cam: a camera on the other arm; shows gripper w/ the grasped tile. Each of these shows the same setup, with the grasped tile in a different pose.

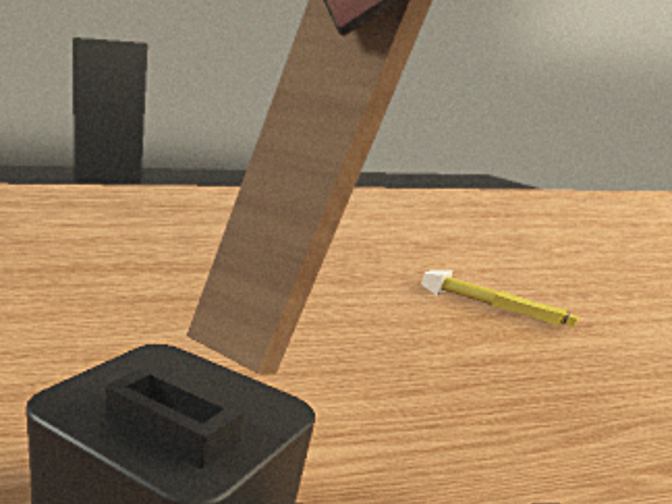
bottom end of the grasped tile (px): (229, 355)

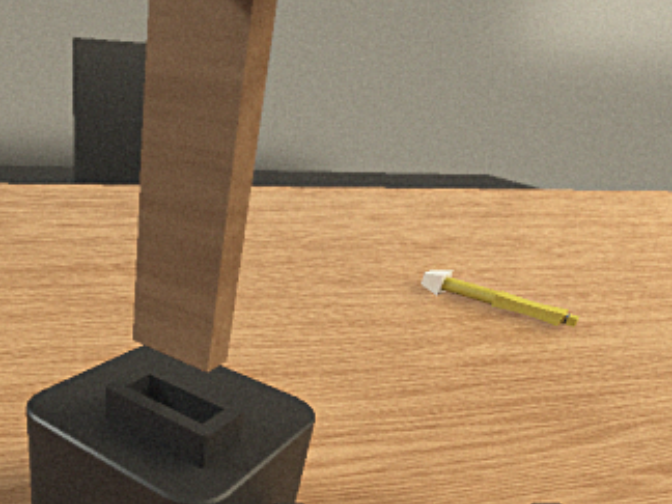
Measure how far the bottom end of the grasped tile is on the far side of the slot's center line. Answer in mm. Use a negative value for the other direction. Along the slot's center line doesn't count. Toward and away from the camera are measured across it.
0.0
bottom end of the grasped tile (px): (178, 351)

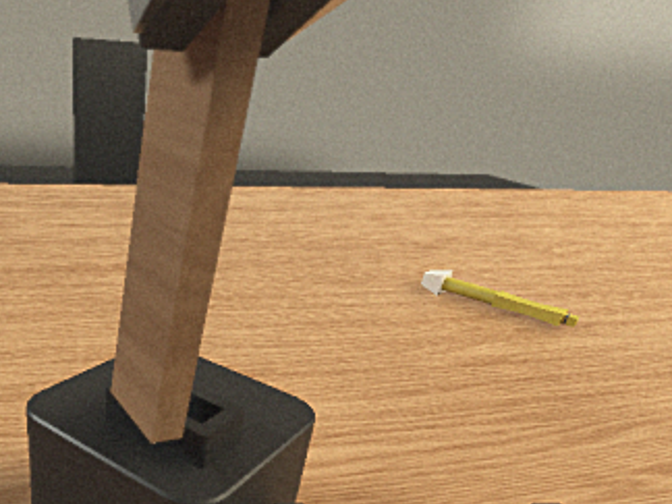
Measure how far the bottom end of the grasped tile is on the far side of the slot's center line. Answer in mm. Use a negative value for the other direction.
-8.5
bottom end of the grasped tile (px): (144, 414)

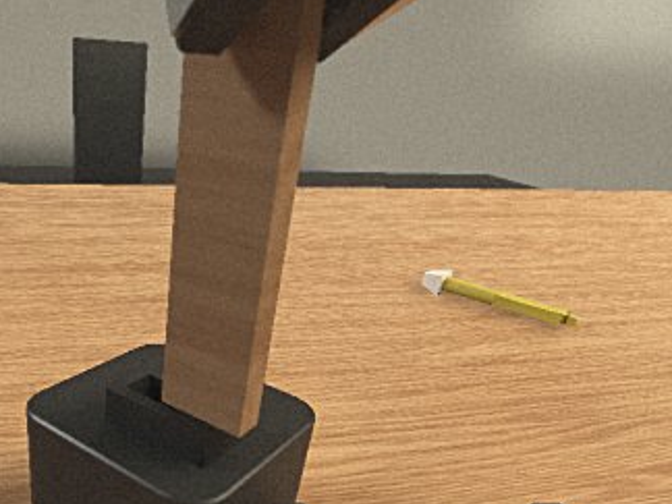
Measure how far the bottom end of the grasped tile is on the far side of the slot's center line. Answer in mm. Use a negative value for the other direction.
-5.1
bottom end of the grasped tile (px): (208, 412)

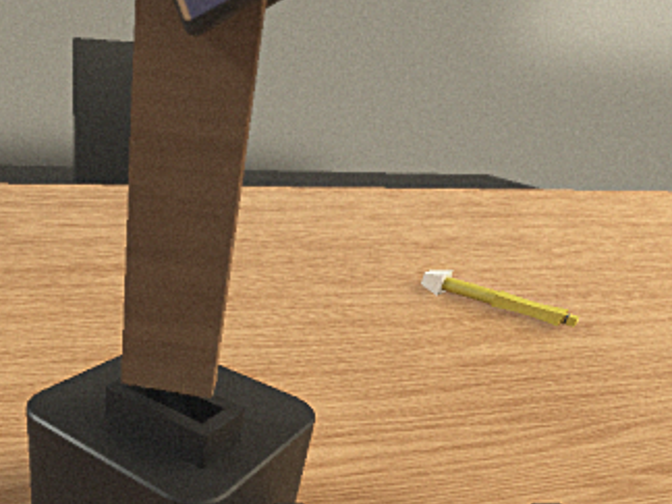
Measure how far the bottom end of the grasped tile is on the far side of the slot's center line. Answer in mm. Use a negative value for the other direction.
1.3
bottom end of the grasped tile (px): (168, 383)

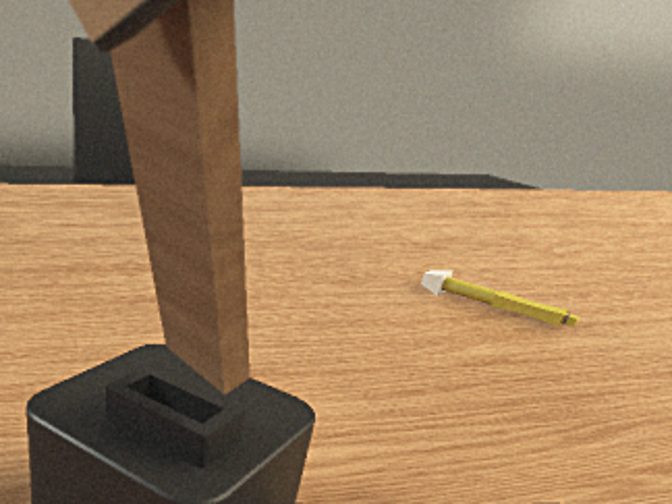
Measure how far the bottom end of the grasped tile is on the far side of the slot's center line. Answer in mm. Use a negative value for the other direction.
1.3
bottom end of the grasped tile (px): (206, 361)

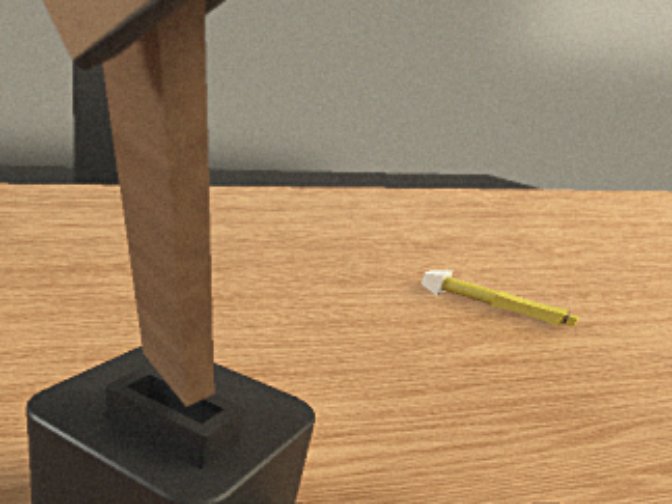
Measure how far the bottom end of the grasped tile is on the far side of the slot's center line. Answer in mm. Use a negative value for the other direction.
2.7
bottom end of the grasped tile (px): (177, 373)

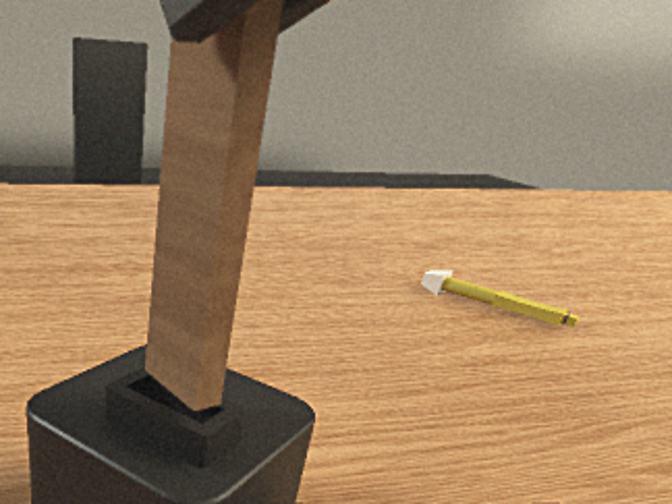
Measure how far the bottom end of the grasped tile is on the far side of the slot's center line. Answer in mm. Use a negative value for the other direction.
1.5
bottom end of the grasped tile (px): (181, 387)
